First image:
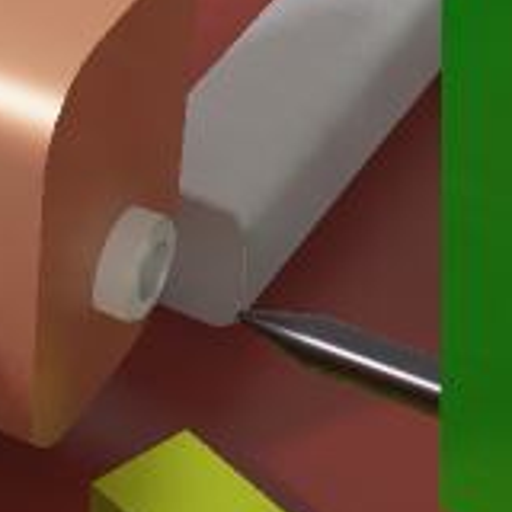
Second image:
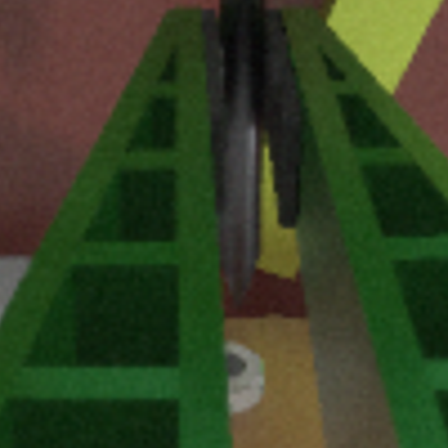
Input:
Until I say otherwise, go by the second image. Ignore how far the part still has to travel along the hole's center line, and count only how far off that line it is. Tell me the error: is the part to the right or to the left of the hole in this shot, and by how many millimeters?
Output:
To the right, 1.9 millimeters
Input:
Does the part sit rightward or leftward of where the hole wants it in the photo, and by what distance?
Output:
Rightward, 1.9 mm
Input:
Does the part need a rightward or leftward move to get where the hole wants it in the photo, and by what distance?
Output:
Leftward, 1.9 mm
